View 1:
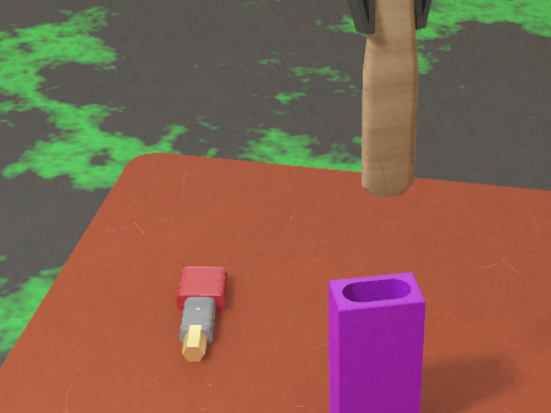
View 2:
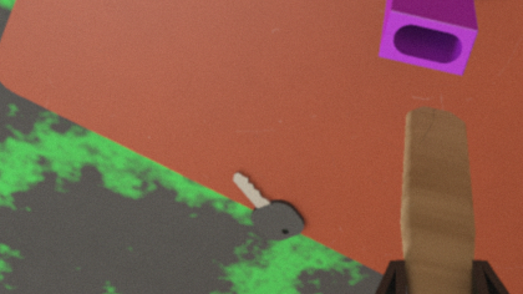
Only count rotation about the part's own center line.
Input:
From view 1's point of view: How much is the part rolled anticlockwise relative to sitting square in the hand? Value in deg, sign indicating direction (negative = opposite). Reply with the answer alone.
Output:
-13

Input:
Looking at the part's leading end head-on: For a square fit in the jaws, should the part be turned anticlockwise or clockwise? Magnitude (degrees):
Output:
Clockwise, 13 degrees

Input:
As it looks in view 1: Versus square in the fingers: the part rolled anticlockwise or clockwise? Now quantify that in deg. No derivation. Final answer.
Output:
Clockwise, 13 degrees

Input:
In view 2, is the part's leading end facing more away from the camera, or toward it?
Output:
Away

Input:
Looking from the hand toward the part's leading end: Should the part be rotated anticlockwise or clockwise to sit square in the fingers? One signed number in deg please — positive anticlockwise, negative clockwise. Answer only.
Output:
13

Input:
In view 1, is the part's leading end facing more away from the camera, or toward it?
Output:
Away
